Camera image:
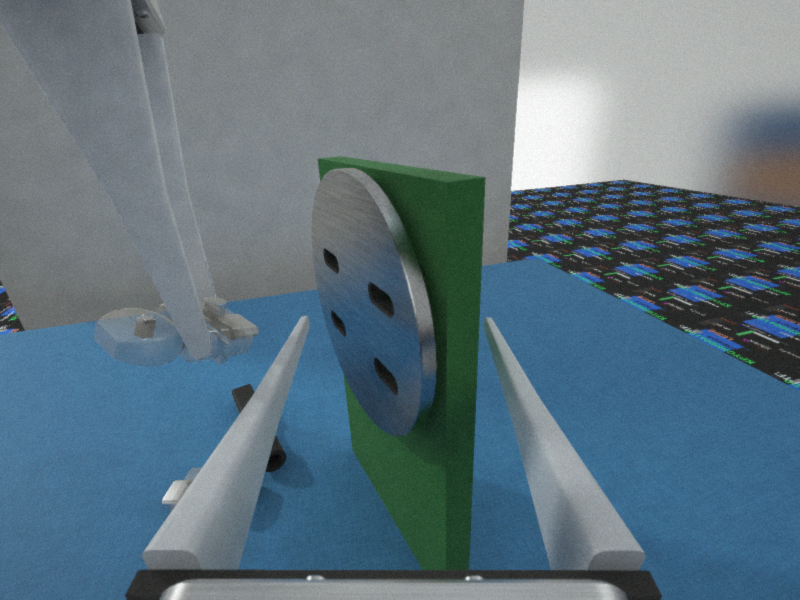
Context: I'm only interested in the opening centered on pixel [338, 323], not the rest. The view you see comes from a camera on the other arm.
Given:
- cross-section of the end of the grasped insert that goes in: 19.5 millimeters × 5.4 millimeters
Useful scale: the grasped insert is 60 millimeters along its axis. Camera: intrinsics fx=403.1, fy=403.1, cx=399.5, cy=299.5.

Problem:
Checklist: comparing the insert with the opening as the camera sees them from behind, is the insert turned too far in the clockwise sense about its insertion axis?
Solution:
Yes
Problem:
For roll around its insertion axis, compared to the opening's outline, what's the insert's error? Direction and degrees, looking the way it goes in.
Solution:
Clockwise 7°
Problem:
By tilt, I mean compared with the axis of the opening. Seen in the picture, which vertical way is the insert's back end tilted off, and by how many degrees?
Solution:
Up, 6°
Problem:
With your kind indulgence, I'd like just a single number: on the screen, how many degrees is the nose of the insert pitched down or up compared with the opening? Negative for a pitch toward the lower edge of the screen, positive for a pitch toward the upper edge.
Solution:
-6°
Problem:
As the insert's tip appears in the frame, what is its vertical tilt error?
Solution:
Tip tilted down
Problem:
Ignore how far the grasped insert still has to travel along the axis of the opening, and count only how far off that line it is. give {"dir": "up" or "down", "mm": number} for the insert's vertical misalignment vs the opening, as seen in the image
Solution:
{"dir": "up", "mm": 11.1}
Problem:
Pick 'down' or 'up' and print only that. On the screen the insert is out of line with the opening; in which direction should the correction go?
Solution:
down
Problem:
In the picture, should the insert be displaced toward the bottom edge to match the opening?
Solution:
Yes
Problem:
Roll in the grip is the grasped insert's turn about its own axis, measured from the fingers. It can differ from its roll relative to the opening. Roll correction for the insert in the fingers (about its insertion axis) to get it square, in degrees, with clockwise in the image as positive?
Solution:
-6°
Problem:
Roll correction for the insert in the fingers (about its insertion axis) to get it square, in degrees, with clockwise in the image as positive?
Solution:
-6°
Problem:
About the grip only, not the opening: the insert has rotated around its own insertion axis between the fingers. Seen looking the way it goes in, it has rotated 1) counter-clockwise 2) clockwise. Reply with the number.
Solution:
2
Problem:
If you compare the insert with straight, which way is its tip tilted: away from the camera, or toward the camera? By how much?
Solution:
Away from the camera, 34 degrees
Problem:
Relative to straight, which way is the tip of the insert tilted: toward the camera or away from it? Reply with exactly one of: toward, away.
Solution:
away
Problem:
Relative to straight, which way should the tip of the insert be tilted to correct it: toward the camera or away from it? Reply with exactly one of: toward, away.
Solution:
toward
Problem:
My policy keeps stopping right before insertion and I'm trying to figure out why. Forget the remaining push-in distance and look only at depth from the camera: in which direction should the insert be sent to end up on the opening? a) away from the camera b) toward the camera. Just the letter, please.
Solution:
a
